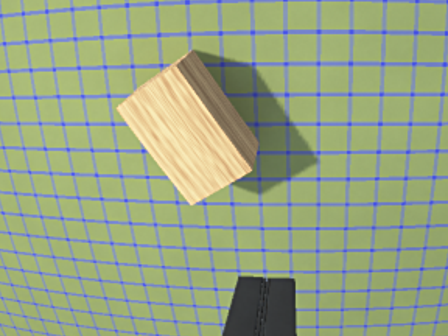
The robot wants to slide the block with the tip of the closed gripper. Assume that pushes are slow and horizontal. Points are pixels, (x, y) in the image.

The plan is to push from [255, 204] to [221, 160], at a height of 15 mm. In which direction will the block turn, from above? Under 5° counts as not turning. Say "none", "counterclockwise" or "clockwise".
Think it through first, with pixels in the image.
In the image, it goes mostly up.
The center of mass is at [191, 126].
The push's line passes through the center of mass.
Pushing up, through the center of mass, slides it with almost no turn.
Answer: none
